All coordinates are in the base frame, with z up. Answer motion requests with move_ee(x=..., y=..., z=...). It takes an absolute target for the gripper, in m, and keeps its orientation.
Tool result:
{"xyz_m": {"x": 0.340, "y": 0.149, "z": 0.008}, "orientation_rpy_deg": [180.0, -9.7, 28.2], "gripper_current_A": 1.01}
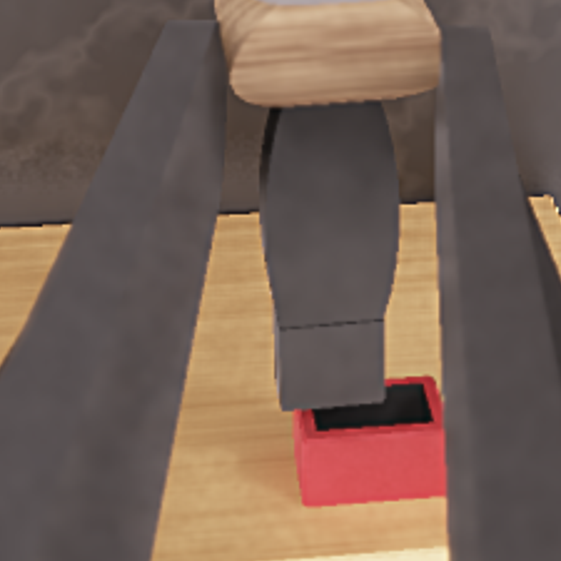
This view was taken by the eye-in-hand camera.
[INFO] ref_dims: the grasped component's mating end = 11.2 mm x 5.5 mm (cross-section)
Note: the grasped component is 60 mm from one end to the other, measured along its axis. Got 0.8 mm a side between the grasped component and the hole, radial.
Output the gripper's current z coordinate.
0.008 m
